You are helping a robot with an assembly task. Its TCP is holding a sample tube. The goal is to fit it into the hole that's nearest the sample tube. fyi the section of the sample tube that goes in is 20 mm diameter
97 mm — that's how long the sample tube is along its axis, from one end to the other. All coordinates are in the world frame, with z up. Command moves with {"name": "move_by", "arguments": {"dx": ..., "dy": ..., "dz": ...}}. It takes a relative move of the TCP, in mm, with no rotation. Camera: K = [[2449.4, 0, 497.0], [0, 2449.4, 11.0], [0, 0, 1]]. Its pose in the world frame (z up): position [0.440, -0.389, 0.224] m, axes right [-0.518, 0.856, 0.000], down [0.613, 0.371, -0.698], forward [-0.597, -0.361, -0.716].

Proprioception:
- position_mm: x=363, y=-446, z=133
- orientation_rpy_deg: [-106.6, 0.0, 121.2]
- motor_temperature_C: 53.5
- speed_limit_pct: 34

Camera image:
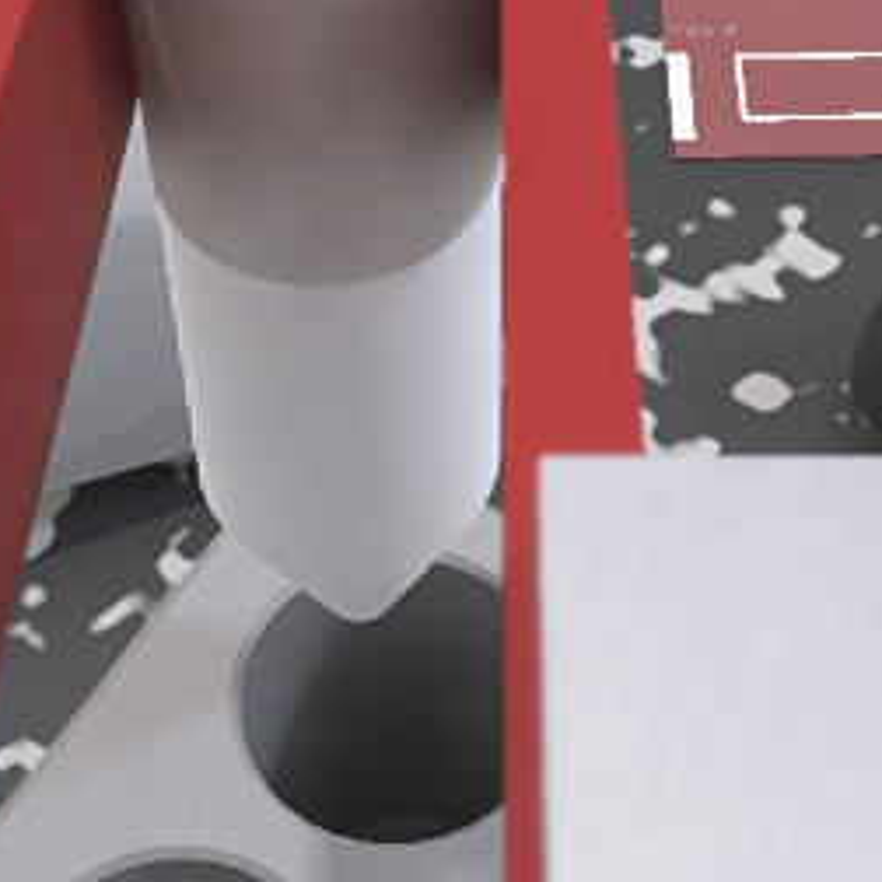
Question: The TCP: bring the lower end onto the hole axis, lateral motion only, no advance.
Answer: {"name": "move_by", "arguments": {"dx": 1, "dy": 3, "dz": 0}}
